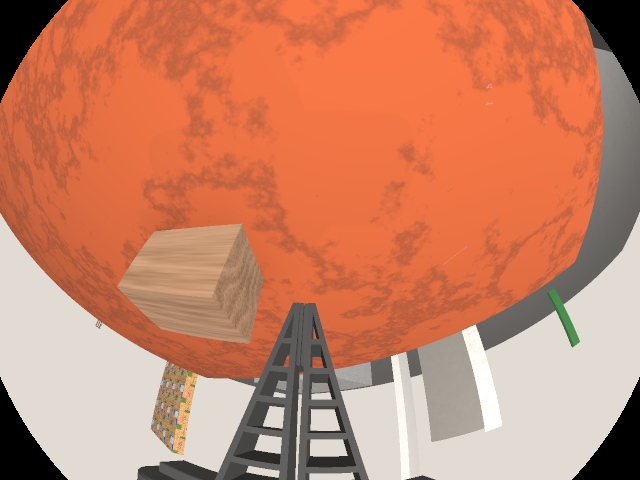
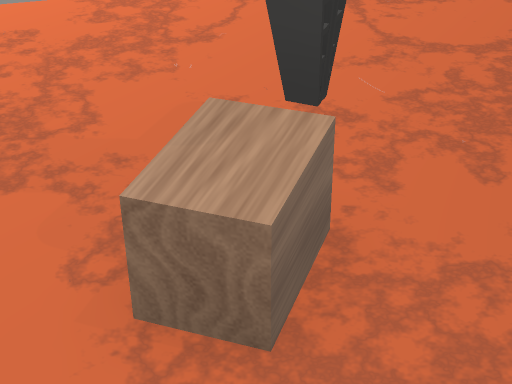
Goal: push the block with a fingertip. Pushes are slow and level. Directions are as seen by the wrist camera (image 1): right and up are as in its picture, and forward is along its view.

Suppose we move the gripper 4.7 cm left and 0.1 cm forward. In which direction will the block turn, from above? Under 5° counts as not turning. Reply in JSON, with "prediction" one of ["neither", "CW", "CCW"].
{"prediction": "neither"}

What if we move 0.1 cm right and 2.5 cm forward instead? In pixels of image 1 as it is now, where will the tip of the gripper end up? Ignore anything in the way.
[309, 298]

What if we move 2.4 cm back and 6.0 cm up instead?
[300, 192]

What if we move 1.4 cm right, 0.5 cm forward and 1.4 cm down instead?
[330, 329]

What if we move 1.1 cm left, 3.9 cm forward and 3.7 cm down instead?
[295, 339]
